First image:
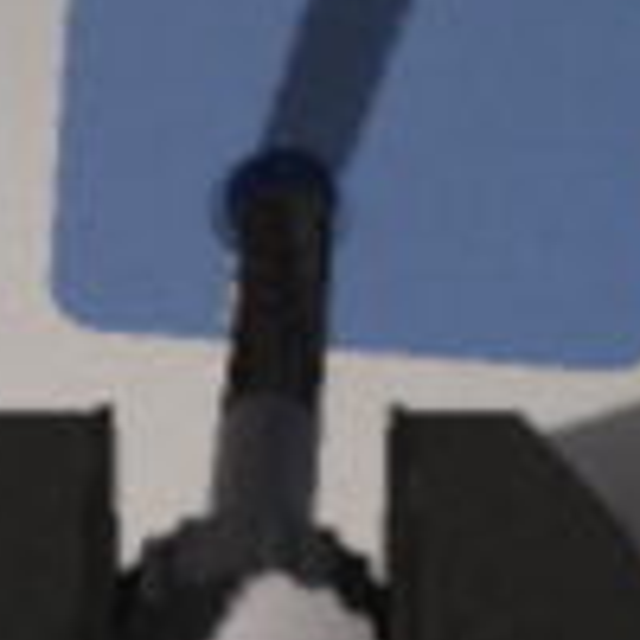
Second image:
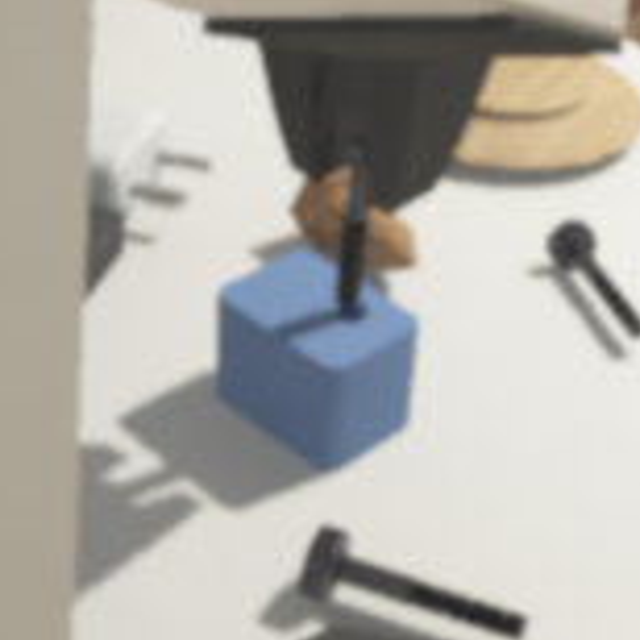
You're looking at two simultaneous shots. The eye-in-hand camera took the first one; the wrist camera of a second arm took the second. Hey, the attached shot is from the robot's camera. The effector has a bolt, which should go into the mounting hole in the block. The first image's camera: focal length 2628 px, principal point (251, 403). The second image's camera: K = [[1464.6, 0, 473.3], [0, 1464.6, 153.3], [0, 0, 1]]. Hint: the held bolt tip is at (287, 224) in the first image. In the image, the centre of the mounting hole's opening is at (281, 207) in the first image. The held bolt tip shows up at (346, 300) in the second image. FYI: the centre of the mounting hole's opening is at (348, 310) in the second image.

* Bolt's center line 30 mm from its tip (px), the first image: (261, 512)
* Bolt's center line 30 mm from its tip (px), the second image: (360, 187)
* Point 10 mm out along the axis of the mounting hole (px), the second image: (351, 273)
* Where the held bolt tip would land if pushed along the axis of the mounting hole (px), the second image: (345, 311)
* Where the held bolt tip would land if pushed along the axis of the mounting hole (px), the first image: (286, 198)

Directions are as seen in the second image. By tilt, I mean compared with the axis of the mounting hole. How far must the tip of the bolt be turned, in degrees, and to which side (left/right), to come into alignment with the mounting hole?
2 degrees, right

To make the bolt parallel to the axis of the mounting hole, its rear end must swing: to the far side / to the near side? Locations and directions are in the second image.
Far side
